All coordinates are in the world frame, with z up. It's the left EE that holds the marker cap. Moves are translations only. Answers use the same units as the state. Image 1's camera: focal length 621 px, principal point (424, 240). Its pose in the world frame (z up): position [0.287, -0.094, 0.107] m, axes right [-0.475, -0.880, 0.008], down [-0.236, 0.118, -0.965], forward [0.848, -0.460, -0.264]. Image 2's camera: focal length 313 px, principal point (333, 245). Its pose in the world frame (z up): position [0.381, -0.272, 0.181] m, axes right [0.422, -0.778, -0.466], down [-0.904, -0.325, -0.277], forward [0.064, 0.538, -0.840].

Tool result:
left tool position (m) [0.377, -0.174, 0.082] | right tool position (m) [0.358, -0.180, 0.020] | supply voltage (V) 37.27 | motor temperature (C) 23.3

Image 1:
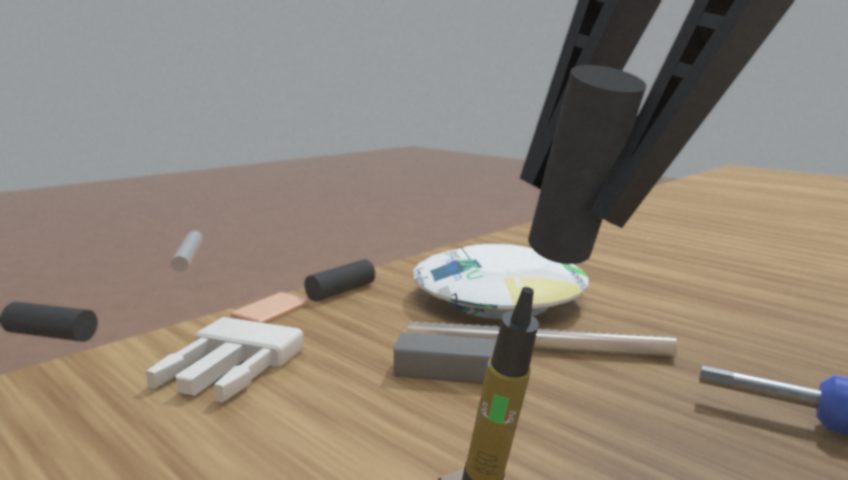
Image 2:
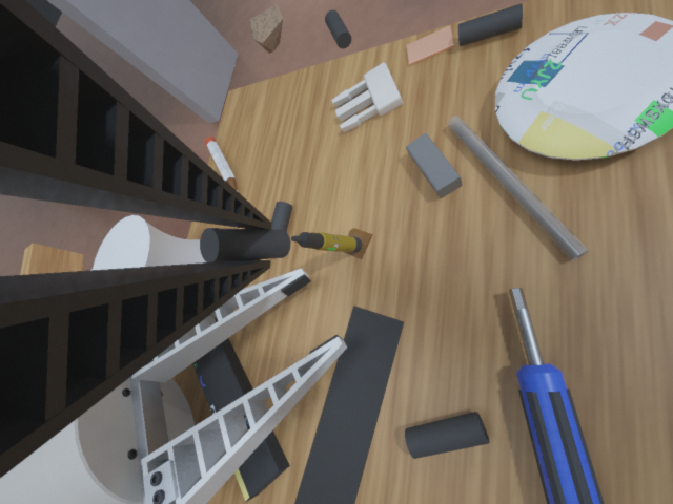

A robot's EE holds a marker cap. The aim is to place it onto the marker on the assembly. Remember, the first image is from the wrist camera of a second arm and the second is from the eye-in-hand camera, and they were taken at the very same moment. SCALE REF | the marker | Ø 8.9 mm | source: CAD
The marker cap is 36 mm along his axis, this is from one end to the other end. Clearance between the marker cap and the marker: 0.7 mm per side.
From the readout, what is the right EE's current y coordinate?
-0.180 m

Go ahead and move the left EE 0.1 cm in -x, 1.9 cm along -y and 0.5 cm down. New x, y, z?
[0.376, -0.193, 0.077]
